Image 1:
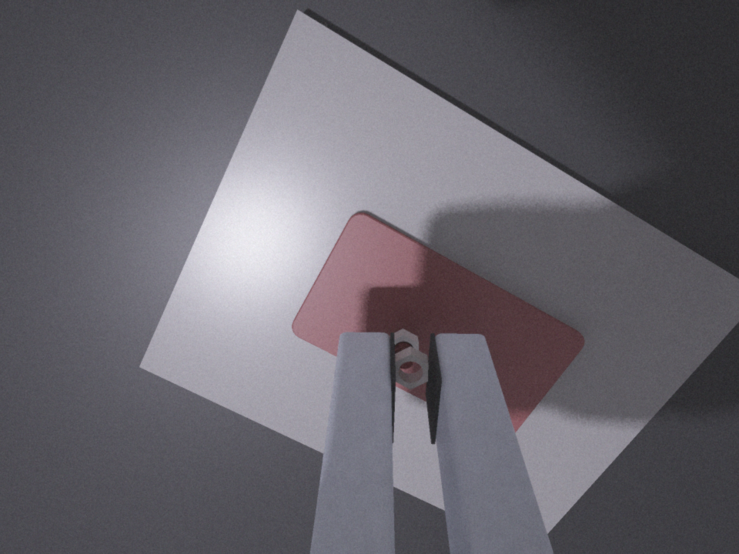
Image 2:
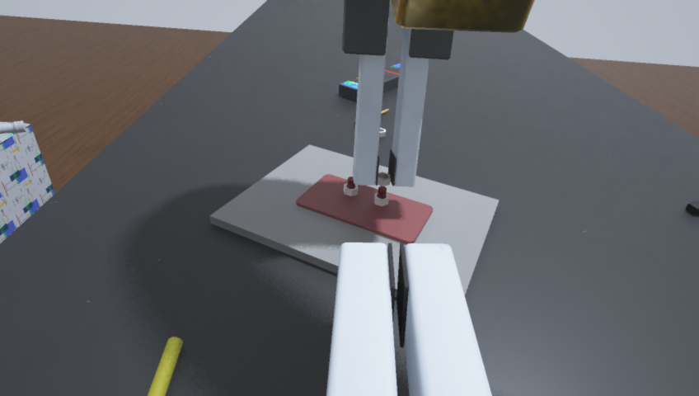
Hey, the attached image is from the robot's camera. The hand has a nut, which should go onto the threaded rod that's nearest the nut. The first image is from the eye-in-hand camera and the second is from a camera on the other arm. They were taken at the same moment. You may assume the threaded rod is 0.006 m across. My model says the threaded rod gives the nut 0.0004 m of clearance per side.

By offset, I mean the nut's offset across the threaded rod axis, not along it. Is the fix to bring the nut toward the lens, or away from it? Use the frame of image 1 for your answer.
Away from the lens, 2.5 mm.
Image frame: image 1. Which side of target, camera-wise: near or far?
Near.
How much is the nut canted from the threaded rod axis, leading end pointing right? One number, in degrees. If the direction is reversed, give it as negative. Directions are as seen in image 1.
2
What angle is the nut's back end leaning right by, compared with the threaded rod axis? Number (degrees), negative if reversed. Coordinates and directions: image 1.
-2
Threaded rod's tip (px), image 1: (404, 361)
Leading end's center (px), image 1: (410, 363)
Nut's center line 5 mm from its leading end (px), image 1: (410, 372)
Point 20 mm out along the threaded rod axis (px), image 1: (408, 398)
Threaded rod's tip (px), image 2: (382, 188)
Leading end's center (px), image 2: (382, 182)
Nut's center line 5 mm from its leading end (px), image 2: (383, 176)
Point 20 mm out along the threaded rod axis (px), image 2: (385, 162)
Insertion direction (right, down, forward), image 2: [-0.07, 0.84, 0.53]
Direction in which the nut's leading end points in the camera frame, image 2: [-0.11, 0.84, 0.52]
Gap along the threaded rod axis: 6.1 mm
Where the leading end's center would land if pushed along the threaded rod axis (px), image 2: (381, 190)
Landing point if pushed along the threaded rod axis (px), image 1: (409, 353)
